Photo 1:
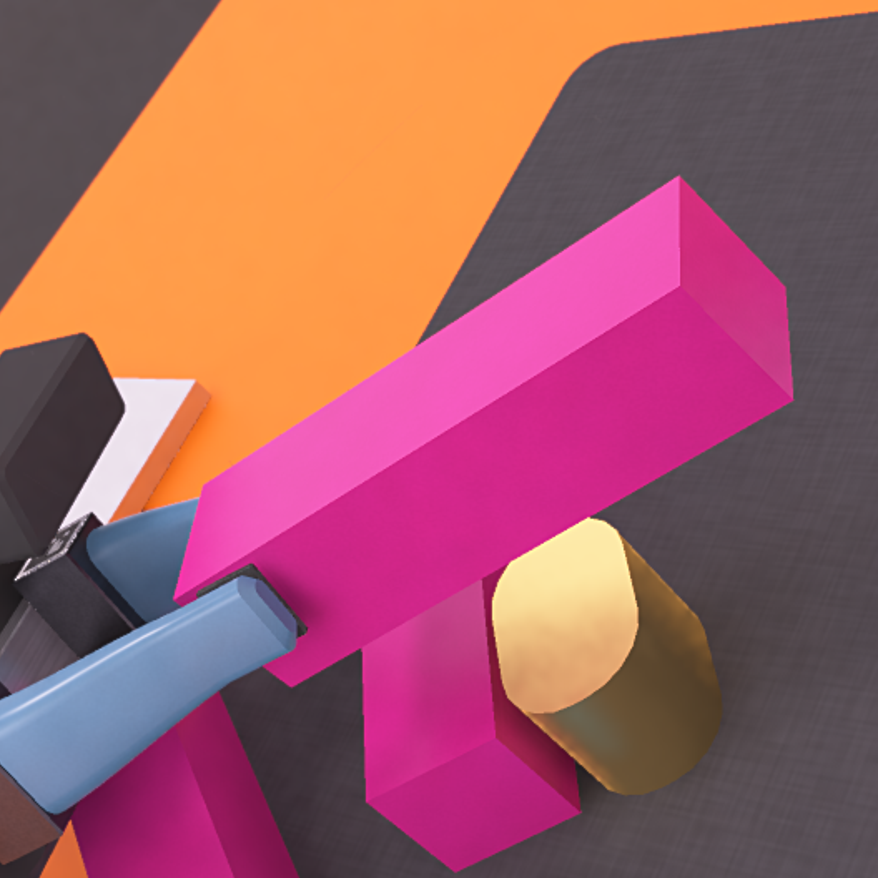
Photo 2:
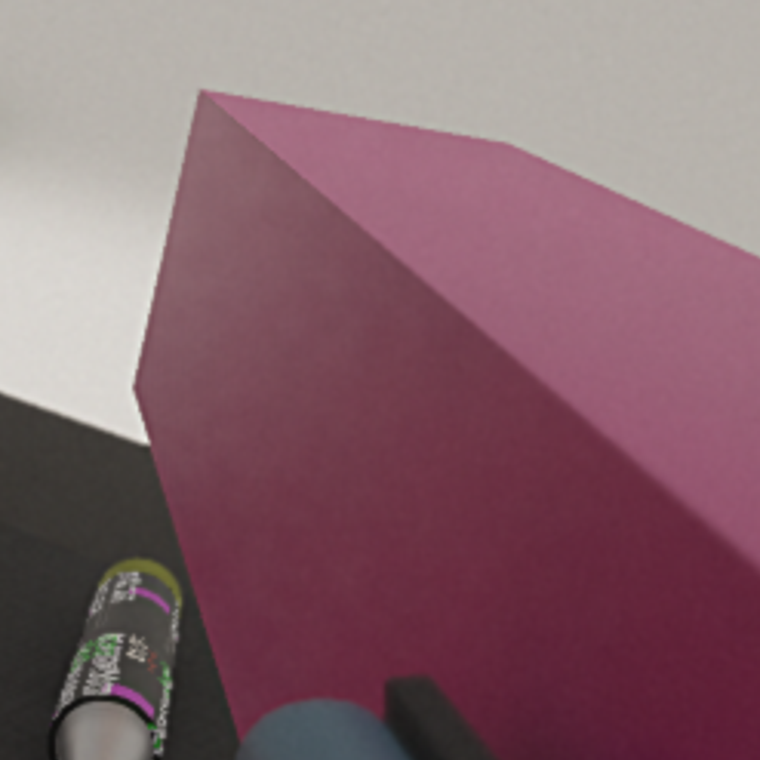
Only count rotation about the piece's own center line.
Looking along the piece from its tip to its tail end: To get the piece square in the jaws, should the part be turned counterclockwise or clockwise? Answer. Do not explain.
Clockwise

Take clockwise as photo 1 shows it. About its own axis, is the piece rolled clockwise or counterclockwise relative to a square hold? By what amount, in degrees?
12 degrees counterclockwise

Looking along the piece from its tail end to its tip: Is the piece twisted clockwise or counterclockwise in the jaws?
Clockwise
